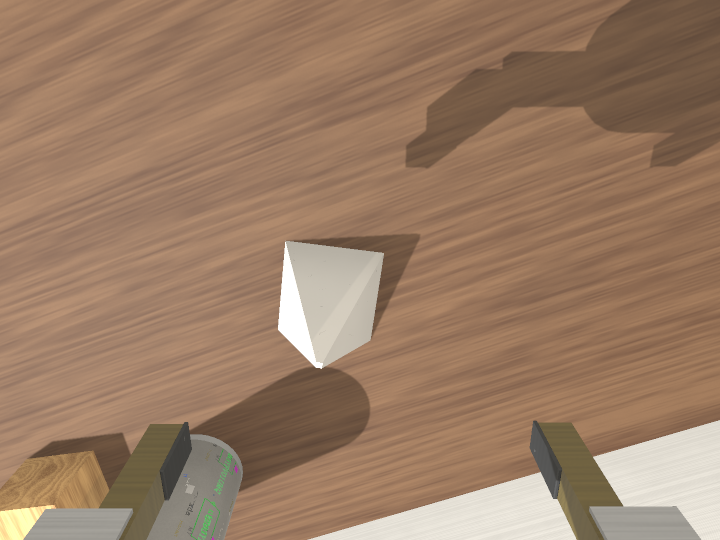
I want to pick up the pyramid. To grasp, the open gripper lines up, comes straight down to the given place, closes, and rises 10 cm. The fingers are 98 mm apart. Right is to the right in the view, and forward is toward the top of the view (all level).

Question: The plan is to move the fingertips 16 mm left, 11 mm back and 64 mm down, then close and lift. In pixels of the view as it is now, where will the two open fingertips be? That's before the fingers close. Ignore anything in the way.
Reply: (202, 356) and (440, 355)

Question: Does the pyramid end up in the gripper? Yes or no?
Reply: Yes
